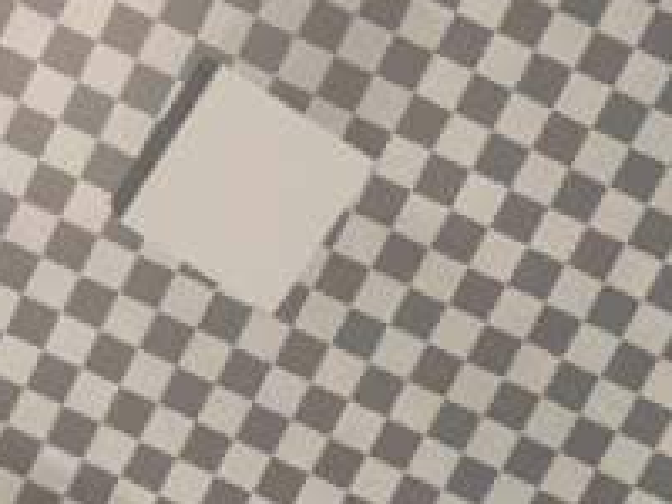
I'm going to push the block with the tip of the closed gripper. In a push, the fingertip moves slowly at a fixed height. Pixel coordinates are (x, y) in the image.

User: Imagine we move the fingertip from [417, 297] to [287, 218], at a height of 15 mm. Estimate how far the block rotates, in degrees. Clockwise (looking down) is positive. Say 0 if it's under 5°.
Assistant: 0
